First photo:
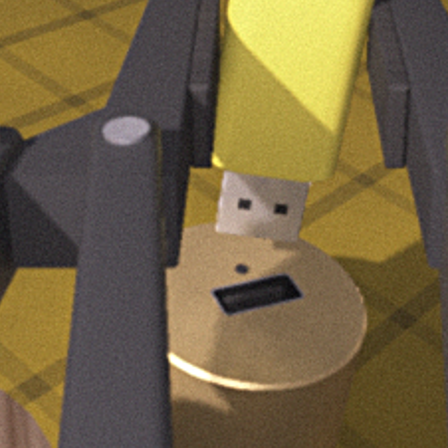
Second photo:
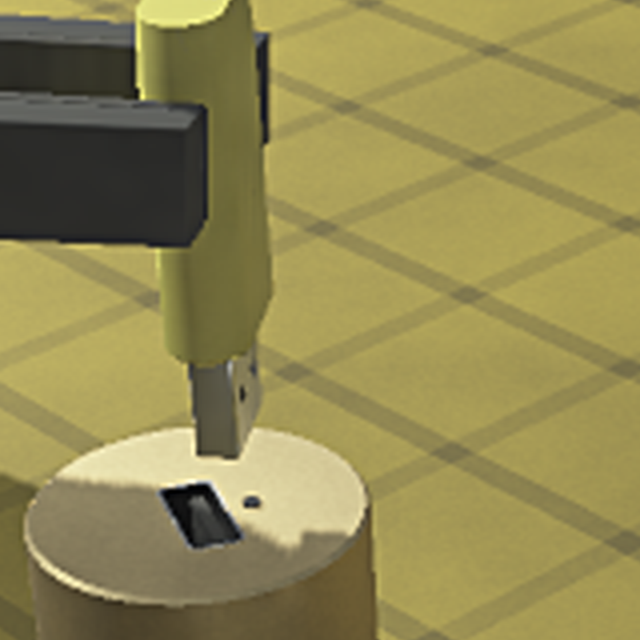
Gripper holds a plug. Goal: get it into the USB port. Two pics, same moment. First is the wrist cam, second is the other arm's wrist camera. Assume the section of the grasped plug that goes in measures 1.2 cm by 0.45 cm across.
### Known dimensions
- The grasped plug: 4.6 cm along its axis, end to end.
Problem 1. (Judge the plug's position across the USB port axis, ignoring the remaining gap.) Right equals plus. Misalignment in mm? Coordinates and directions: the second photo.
3.7 mm
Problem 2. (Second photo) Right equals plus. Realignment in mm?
-3.7 mm
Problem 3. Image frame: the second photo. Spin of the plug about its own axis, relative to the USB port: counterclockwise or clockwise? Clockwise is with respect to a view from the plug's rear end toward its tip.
Clockwise
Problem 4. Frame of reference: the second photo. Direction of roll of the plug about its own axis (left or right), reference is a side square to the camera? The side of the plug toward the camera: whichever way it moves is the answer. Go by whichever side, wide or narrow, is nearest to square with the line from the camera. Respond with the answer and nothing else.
Left
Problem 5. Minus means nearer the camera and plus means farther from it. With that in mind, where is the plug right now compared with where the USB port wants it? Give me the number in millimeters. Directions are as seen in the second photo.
+0.7 mm
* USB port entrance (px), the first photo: [257, 293]
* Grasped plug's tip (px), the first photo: [256, 228]
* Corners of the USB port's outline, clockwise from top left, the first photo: [211, 290], [286, 274], [303, 296], [226, 315]
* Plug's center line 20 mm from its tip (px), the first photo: [279, 113]
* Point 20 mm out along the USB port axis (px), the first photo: [279, 183]
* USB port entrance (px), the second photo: [200, 514]
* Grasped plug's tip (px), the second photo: [229, 430]
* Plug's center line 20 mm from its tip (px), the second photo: [214, 249]
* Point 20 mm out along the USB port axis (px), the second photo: [183, 339]
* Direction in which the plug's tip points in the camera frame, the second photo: [0.05, 0.83, 0.56]
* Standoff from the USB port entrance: 9.0 mm
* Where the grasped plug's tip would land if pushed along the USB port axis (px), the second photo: [236, 508]
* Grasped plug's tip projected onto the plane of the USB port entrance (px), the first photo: [247, 277]
